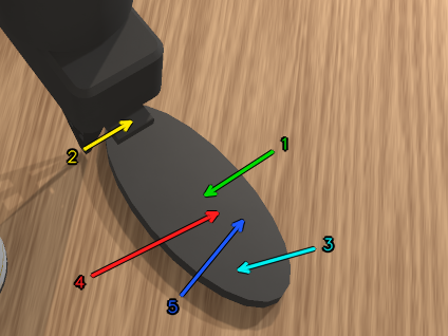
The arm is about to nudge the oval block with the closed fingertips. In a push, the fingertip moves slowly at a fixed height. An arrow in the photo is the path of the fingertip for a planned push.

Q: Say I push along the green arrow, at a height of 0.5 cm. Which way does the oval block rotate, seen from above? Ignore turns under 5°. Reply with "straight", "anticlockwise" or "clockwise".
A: straight
